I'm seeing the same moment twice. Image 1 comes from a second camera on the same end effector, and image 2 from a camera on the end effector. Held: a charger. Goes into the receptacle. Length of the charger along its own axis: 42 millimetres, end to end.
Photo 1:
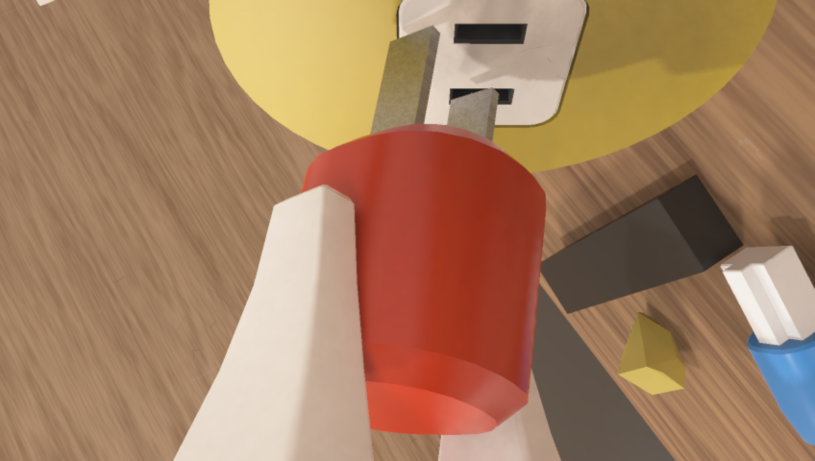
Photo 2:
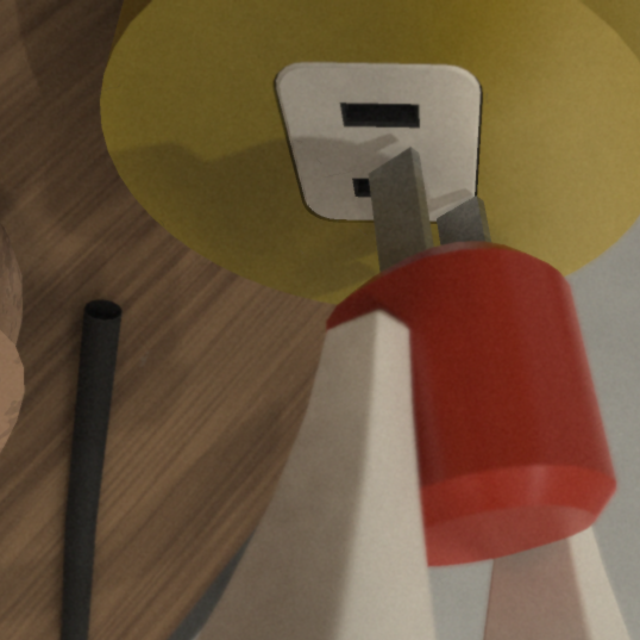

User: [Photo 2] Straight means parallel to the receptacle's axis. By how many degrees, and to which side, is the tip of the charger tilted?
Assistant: 9° to the left
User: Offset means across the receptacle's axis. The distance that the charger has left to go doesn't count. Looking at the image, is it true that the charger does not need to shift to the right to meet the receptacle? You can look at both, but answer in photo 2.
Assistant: Yes
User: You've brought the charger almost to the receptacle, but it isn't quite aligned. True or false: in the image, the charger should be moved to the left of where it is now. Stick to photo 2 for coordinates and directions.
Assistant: True
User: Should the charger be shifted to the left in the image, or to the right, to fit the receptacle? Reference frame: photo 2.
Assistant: It should be shifted to the left.
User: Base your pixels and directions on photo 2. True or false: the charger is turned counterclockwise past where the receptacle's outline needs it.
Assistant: True
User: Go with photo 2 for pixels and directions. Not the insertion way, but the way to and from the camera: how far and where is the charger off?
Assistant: 2.6 mm too far from the camera
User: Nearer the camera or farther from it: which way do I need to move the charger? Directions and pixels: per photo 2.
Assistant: Nearer the camera.
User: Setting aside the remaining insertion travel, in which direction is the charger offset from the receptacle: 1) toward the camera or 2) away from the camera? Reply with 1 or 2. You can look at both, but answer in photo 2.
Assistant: 2
